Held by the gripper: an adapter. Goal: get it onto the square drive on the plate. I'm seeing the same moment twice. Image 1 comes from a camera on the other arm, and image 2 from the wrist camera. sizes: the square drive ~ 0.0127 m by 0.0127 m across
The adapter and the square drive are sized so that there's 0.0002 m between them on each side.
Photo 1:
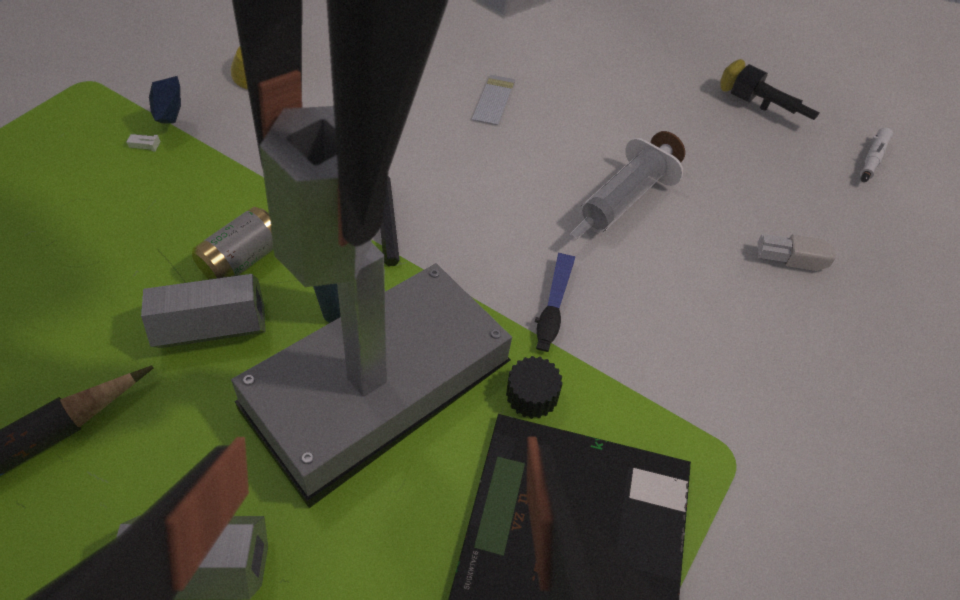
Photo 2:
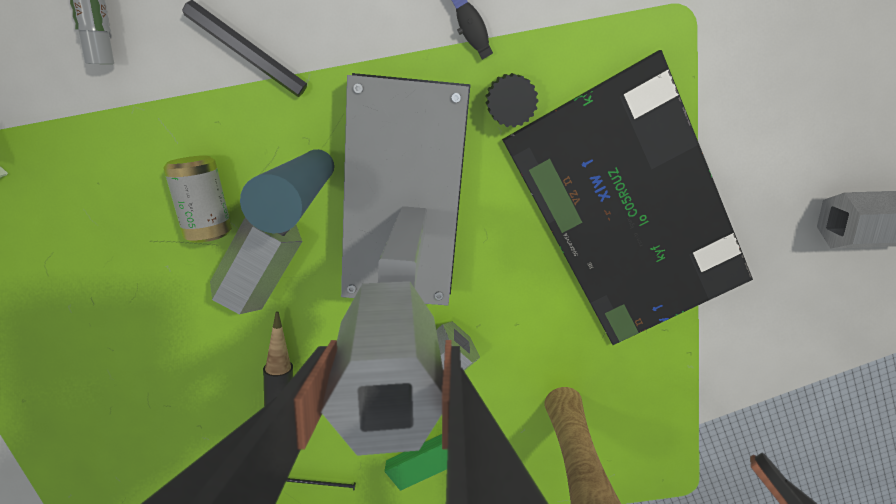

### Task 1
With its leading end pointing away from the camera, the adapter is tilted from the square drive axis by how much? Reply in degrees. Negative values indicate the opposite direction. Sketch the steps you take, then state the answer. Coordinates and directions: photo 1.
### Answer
If it were straight, the adapter would be seen about 42° from end-on
It's seen about 37° from end-on
Its tail end leans 42 - 37 = 5° toward the camera, so its leading end points away from the camera
Answer: 5
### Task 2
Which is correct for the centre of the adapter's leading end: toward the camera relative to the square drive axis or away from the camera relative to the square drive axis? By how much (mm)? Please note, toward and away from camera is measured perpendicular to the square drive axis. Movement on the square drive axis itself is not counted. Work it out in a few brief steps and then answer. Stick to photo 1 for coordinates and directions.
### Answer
Photo 1: leading end at (323, 251), square drive at (358, 252)
Photo 2: leading end at (387, 319), square drive at (396, 277)
Let g be the gap along the axis, d the offset away from photo 1's camera, and s the offset to the right in photo 1
s ≈ -11.3 mm
In photo 1 it looks 1.2 mm out along the axis: 0.67 g + 0.74 d + 0.03 s = 1.2
In photo 2 it looks 1.2 mm across the axis (right is positive): -0.95 d + 0.31 s = 1.2
Solving: g = 7.8 mm, d = -5.0 mm
Answer: 5.0 mm toward
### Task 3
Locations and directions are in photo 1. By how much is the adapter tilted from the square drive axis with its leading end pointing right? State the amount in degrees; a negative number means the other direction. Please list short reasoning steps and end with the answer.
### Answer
Leading end at (323, 251)
30 mm back along its center line: (321, 188)
If it were straight, that would be at (315, 181)
The difference has a component of 5.5 px right
At about 3.51 px/mm, that's 5.5 / 3.51 = 1.6 mm
Its tail end leans asin(1.6 / 30) = 3° that way, so its leading end points left
Answer: -3
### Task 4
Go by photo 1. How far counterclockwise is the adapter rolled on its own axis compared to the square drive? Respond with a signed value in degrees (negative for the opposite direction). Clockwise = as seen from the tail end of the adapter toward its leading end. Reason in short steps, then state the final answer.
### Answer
Across its leading end, its midline runs from (289, 272) to (355, 231)
Matched to the square drive, that would run from (287, 269) to (358, 233)
So it's rolled about 5° counterclockwise
Answer: 5
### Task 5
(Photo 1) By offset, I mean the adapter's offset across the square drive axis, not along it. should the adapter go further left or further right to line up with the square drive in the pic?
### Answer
further right
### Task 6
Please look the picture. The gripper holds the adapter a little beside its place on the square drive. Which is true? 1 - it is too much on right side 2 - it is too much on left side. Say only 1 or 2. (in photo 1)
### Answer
2
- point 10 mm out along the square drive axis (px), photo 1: (357, 232)
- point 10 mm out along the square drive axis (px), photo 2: (393, 288)
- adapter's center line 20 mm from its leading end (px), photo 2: (387, 348)
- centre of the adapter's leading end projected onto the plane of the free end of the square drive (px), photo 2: (390, 309)
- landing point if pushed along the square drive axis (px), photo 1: (325, 266)
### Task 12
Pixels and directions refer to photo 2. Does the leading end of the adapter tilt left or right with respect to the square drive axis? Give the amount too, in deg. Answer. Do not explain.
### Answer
6° left
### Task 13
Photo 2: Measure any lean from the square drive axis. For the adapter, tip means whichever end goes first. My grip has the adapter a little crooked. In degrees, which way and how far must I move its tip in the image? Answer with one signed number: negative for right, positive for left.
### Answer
-6°
